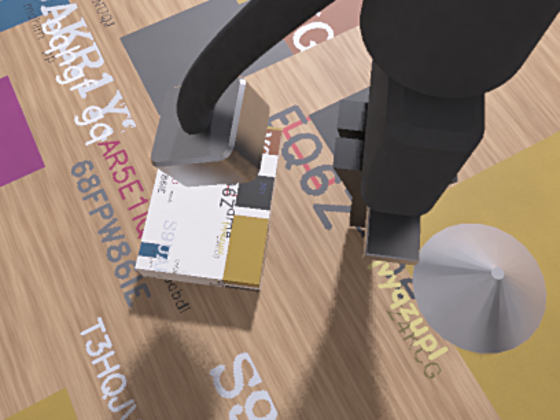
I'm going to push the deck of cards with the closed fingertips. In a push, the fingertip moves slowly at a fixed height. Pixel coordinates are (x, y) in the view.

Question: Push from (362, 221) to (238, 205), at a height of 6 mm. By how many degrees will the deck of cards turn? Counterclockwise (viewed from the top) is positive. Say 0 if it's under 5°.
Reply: 0
